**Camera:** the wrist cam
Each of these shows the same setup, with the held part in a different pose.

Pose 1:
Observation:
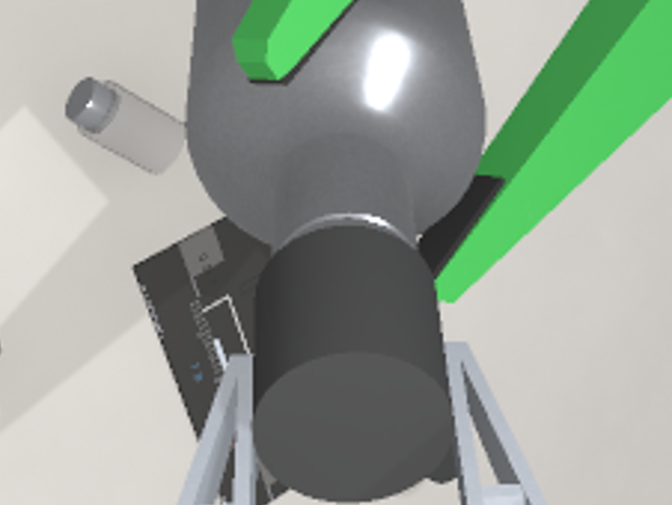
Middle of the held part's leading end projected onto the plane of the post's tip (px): (344, 275)
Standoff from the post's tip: 5.0 mm

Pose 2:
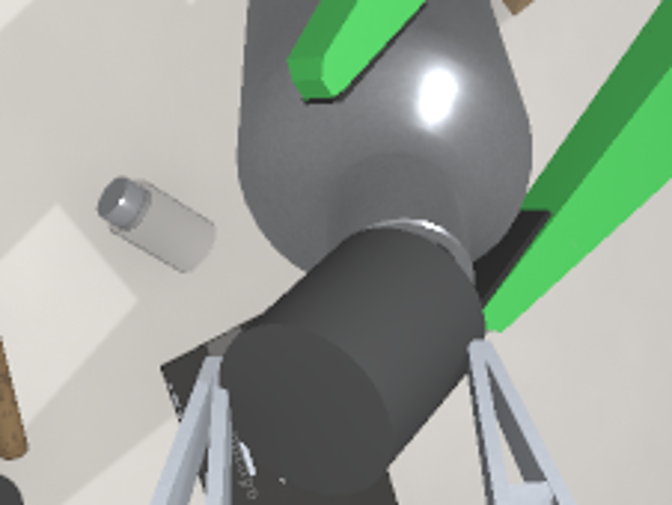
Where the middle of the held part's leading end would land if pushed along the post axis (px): (401, 283)
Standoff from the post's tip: 5.8 mm

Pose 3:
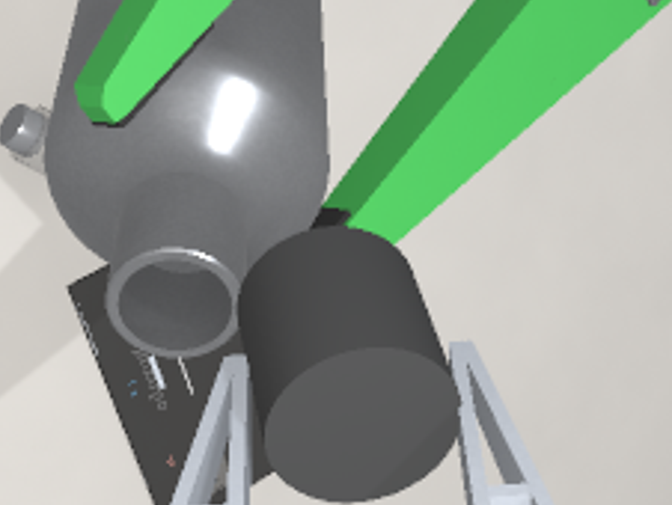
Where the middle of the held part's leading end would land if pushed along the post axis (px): (323, 227)
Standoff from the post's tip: 16.4 mm

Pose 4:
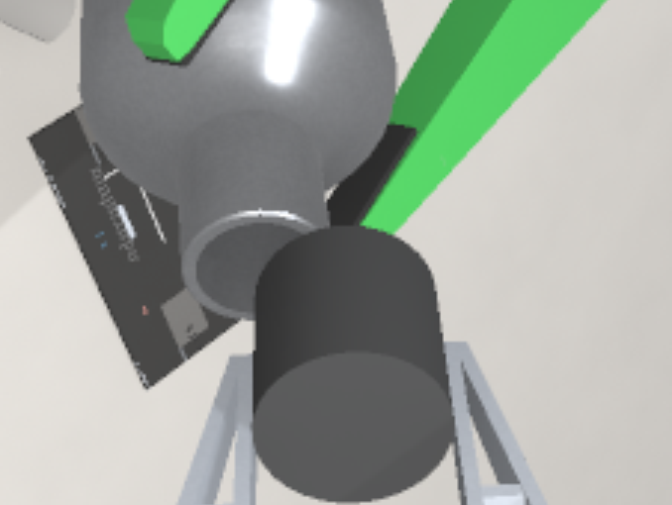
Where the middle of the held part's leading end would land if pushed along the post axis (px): (343, 282)
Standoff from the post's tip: 3.0 mm

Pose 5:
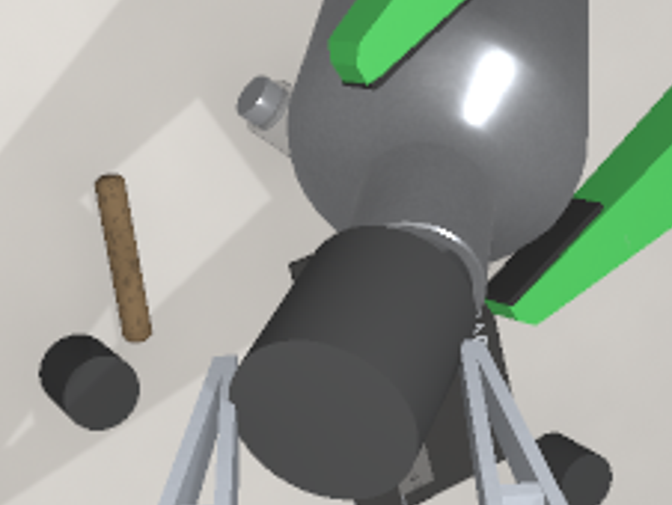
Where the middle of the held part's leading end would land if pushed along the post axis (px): (393, 285)
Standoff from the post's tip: 3.4 mm

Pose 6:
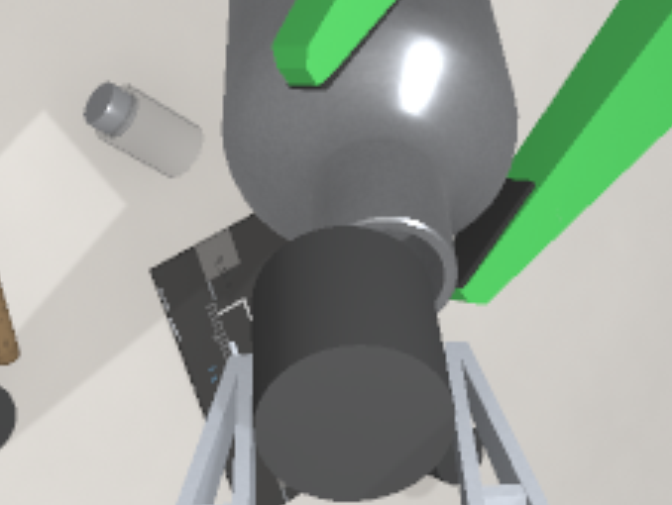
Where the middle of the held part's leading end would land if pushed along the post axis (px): (340, 268)
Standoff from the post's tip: 7.0 mm

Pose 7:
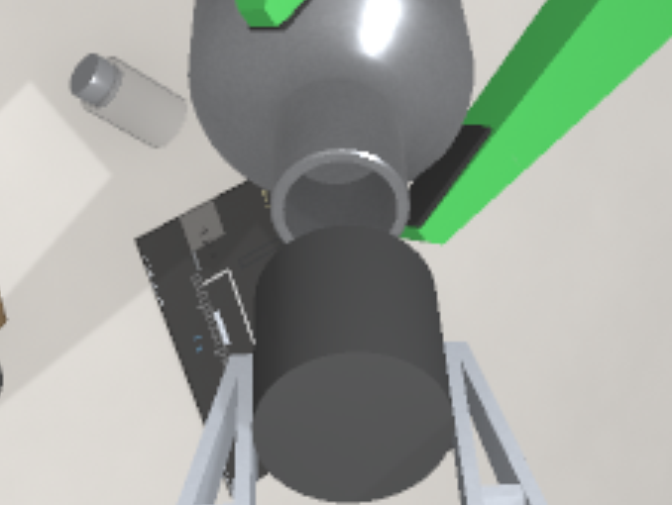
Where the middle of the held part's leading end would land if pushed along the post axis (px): (340, 210)
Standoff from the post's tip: 19.9 mm

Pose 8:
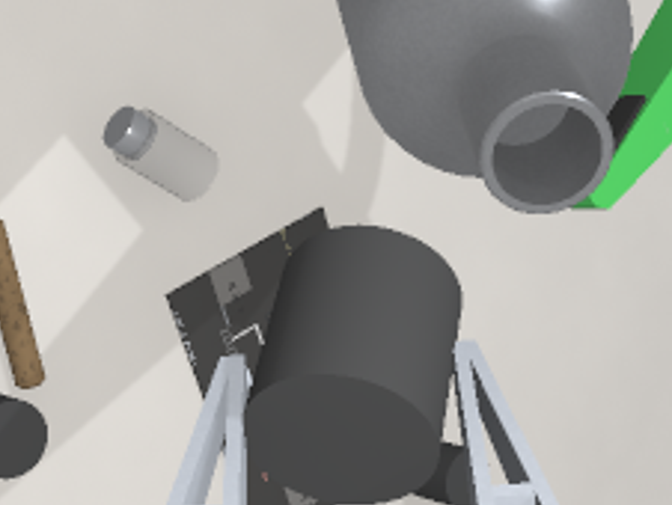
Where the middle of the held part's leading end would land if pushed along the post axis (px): (352, 207)
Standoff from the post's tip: 21.7 mm
